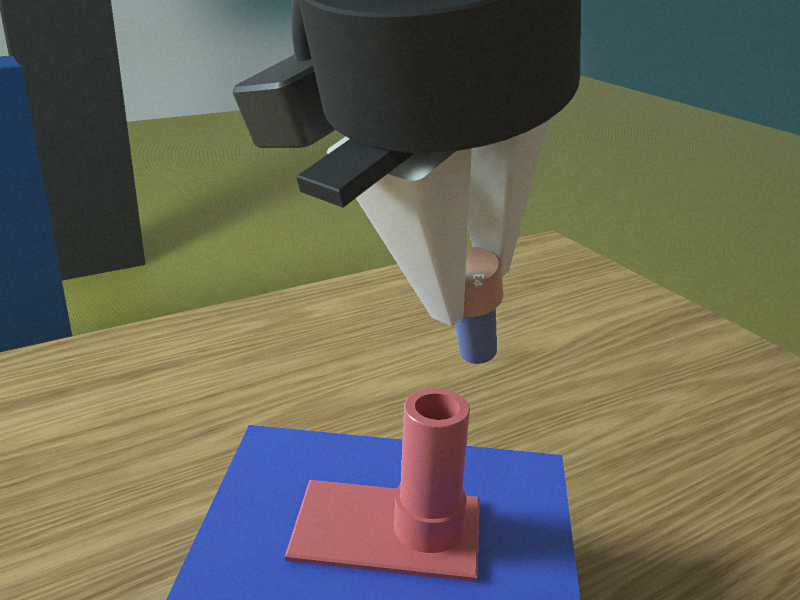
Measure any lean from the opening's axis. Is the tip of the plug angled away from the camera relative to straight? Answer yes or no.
yes

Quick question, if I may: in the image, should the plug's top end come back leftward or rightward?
It should come back 8° rightward.

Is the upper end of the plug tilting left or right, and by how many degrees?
Left, 8 degrees

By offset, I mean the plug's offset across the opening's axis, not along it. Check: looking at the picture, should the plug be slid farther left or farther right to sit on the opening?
Farther left

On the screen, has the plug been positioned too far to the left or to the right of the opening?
It has been positioned too far to the right.

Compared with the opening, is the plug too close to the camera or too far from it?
Too far

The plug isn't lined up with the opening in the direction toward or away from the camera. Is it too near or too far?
Too far

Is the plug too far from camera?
Yes
